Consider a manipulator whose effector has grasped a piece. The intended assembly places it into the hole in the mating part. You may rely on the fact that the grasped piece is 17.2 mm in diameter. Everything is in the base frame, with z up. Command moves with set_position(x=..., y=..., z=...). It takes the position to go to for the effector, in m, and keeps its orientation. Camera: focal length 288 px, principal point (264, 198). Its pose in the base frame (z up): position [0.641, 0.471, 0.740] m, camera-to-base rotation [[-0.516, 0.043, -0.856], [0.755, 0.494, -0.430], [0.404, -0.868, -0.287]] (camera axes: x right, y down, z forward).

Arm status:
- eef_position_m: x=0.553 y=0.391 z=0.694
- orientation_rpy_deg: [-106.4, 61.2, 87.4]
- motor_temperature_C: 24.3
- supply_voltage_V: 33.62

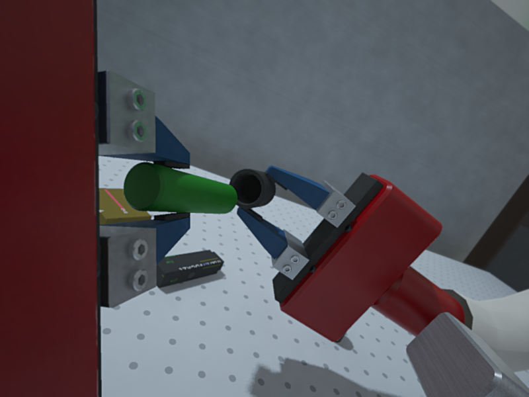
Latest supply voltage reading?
33.62 V
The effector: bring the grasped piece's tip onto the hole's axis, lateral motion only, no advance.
set_position(x=0.551, y=0.396, z=0.703)
